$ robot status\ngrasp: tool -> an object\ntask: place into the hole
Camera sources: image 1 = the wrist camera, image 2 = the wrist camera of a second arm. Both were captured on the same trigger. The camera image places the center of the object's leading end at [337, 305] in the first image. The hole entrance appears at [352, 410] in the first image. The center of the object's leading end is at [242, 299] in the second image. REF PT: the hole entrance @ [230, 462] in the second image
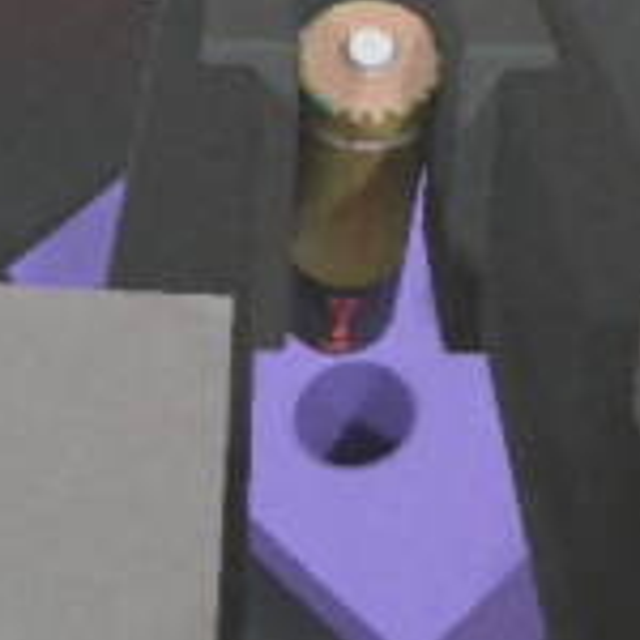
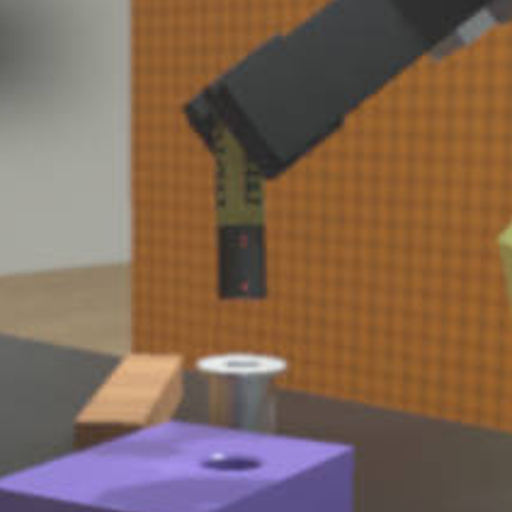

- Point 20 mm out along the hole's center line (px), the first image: [323, 336]
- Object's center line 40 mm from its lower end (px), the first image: [366, 85]
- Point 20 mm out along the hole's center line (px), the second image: [231, 369]
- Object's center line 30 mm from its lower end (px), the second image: [239, 158]
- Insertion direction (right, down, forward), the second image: [0.00, 0.99, 0.15]
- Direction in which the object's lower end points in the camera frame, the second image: [0.02, 1.00, -0.05]
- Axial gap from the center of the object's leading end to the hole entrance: 34.2 mm
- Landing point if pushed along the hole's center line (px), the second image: [241, 457]
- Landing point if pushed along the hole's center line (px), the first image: [385, 437]
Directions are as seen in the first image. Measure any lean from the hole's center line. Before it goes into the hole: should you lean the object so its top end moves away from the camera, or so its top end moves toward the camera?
away
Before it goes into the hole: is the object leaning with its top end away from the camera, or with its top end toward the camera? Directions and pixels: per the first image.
toward
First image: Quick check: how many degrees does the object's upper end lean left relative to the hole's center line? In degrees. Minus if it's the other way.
-11
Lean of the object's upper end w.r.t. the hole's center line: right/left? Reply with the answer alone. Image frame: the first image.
Right
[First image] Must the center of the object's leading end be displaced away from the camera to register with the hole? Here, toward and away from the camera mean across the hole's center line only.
Yes
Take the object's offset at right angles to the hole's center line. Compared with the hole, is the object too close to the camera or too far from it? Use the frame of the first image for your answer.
Too close
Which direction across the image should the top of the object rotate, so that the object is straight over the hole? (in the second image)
Right
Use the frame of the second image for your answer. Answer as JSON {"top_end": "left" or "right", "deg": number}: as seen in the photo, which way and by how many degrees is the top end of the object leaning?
{"top_end": "left", "deg": 2}
